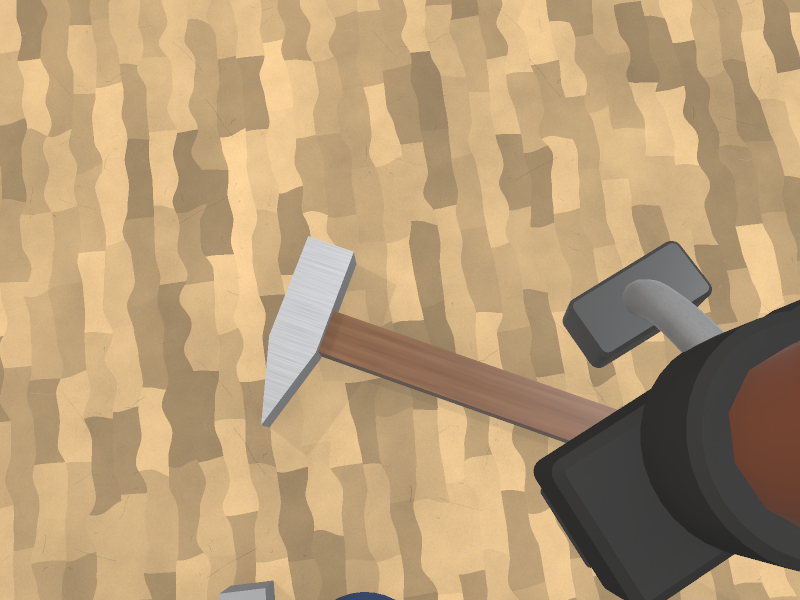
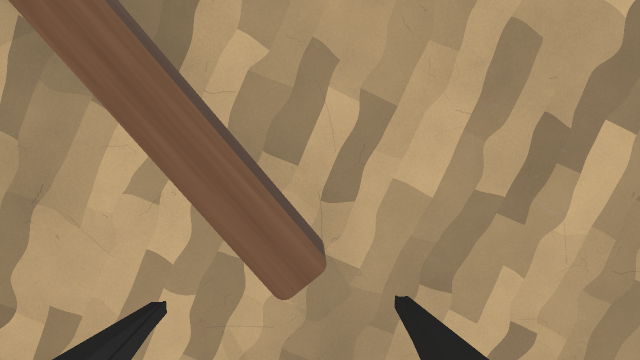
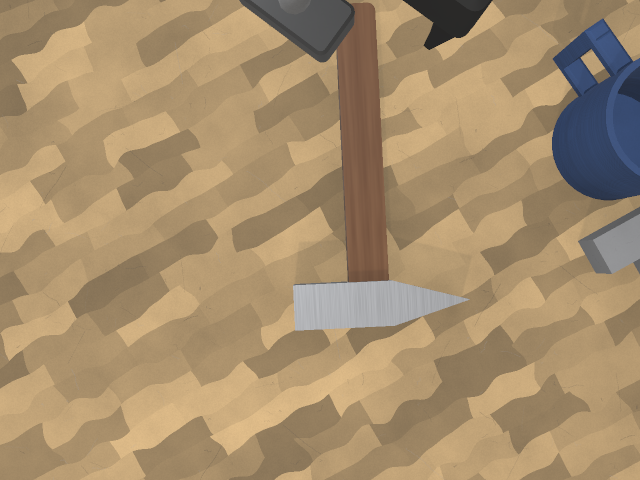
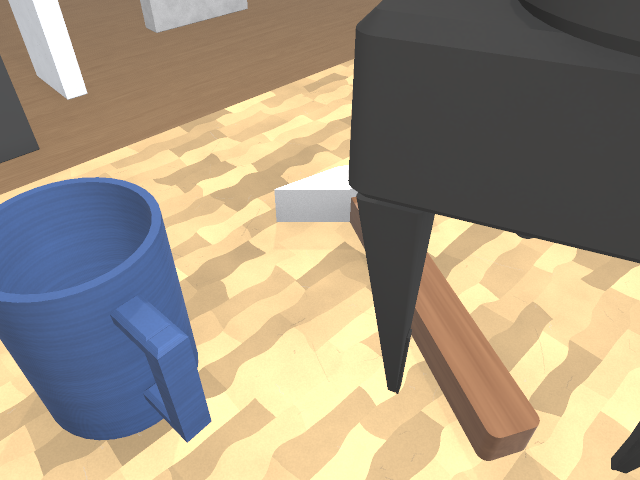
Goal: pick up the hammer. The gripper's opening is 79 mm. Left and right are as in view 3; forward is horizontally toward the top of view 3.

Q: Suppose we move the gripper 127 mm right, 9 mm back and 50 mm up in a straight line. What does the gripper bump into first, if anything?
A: The mug
